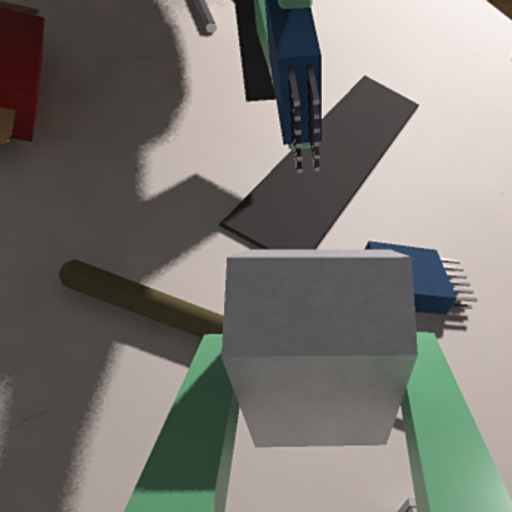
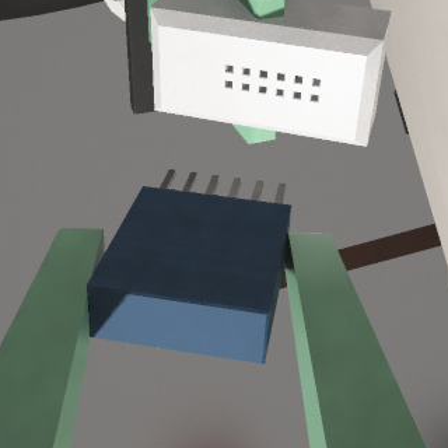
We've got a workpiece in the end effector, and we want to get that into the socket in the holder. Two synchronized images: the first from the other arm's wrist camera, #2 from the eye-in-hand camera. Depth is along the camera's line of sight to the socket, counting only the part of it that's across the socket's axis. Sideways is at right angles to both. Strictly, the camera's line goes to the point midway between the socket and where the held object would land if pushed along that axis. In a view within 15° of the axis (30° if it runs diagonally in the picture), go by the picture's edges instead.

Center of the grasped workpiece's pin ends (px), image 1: (307, 138)
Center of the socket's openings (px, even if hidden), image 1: (317, 320)
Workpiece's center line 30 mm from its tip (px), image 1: (287, 32)
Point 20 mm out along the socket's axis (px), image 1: (316, 215)
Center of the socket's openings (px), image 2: (271, 83)
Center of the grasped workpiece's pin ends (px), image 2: (226, 189)
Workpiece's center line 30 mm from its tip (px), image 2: (184, 301)
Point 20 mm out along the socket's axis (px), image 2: (245, 136)
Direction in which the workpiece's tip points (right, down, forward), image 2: [0.18, -0.48, 0.86]
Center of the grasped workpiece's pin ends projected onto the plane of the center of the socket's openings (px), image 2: (280, 77)
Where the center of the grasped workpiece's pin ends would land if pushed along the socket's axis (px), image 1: (307, 324)
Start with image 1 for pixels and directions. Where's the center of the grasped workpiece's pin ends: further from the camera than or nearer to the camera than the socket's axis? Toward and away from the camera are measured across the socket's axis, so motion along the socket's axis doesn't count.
Further
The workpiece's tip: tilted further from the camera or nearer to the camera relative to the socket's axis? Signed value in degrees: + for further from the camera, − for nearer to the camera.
-5.9
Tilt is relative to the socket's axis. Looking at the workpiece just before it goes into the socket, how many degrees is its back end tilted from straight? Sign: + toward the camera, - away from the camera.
-5.9°
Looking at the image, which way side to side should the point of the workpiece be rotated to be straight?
Left
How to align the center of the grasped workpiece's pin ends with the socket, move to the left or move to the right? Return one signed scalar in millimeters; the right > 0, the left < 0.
1.6
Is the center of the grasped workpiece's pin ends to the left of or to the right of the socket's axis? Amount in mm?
Left, 1.6 mm
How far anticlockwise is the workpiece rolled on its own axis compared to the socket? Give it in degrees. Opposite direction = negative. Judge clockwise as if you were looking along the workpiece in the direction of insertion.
0.4
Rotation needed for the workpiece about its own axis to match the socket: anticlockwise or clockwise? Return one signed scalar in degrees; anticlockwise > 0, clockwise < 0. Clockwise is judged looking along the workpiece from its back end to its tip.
-0.4
